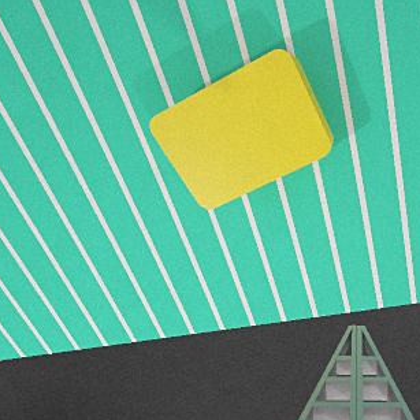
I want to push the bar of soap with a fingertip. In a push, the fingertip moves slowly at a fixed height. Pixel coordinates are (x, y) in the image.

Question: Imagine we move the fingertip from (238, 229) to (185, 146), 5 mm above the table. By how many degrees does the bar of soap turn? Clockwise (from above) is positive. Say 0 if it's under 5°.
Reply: 33
